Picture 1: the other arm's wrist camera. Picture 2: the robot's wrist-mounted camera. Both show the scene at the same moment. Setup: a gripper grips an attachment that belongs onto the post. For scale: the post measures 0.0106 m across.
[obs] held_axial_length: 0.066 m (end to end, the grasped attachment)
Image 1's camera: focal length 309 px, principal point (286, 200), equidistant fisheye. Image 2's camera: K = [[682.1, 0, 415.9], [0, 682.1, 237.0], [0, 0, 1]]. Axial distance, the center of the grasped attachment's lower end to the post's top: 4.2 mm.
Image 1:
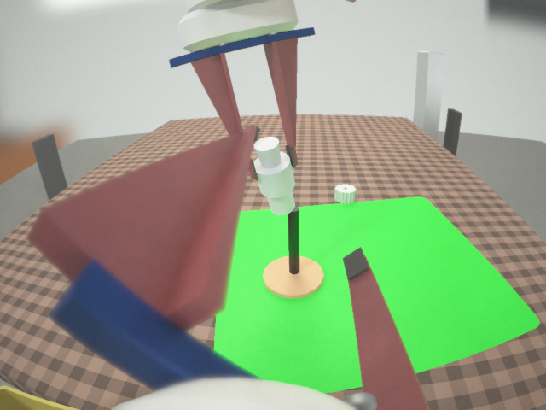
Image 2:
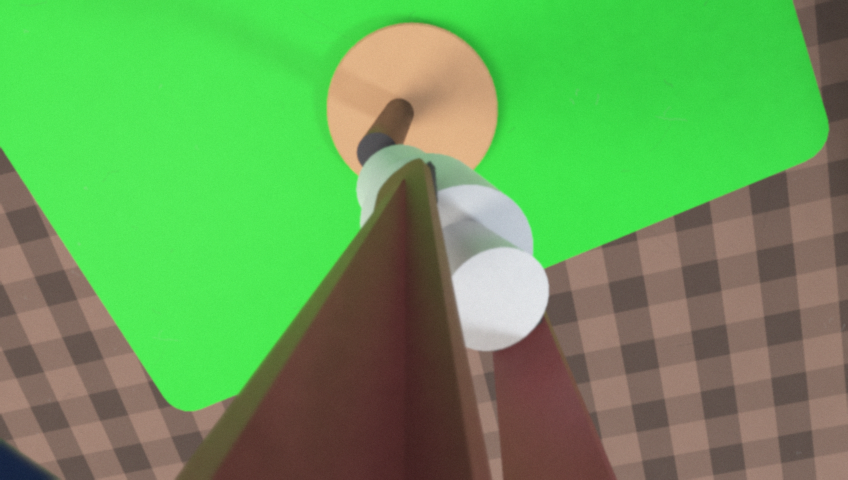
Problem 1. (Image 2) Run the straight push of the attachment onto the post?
Not yet. Tilt the attachment's rear end 18° left and 3° up in the image, pivoting on its leading end. Move the attachment 0.57 cm left and 0.76 cm up in the image. Then slide it straight on.
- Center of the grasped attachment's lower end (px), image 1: (282, 206)
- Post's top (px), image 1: (293, 208)
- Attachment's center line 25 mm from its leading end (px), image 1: (277, 184)
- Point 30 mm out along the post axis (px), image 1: (292, 177)
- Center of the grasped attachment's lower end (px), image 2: (398, 186)
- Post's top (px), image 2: (377, 153)
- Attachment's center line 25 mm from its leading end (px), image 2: (426, 219)
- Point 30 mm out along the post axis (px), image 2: (362, 181)
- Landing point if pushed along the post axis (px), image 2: (400, 182)
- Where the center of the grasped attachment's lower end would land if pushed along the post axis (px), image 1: (283, 210)
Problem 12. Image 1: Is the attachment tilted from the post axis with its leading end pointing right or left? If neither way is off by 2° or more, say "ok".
Right
